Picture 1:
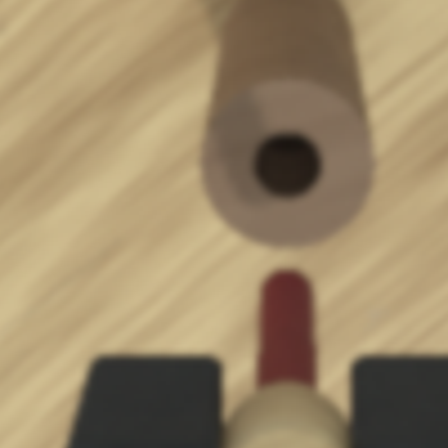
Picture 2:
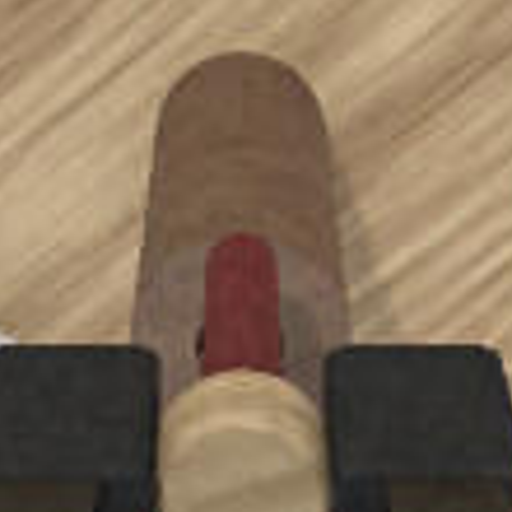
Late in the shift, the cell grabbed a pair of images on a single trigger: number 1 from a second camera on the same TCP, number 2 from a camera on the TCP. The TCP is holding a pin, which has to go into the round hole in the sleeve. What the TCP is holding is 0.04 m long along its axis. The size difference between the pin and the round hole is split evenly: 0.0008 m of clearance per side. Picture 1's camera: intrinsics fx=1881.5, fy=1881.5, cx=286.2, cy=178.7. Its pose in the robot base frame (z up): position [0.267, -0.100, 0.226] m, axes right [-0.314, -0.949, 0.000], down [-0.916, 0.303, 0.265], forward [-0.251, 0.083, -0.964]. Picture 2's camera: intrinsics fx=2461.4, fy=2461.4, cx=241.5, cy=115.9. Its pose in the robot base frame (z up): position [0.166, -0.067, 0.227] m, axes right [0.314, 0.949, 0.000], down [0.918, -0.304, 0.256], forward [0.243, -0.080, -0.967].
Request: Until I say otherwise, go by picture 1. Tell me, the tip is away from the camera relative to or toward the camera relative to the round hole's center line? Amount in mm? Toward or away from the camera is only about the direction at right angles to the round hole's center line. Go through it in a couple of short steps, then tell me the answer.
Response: Picture 1: tip at (286, 294), round hole at (287, 165)
Picture 2: tip at (241, 267), round hole at (240, 345)
Let g be the gap along the axis, d the offset away from picture 1's camera, and s the offset to the right in picture 1
s ≈ -0.1 mm
In picture 1 it looks 11.4 mm out along the axis: 0.26 g + 0.97 d = 11.4
In picture 2 it looks -5.2 mm out along the axis: 0.34 g - 0.94 d = -5.2
Solving: g = 9.9 mm, d = 9.1 mm
=> Away, 9.1 mm
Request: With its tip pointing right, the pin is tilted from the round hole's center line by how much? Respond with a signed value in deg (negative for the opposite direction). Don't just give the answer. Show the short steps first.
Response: Tip at (286, 294)
30 mm back along its center line: (286, 429)
If it were straight, that would be at (286, 426)
The difference has a component of 0.2 px left
At about 13.63 px/mm, that's 0.2 / 13.63 = 0.0 mm
Its rear end leans asin(0.0 / 30) = 0° that way
=> 0
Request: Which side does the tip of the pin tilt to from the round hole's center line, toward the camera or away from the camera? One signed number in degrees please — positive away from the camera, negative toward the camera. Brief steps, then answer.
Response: If it were straight, the pin would be seen about 19° from end-on
It's seen about 19° from end-on
Its rear end leans 19 - 19 = 0°
=> 0
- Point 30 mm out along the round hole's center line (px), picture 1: (287, 265)
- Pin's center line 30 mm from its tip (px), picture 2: (241, 432)
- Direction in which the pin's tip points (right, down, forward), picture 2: [0.00, -0.25, 0.97]
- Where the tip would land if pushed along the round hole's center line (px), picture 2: (241, 224)
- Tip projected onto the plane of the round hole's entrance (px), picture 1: (287, 260)
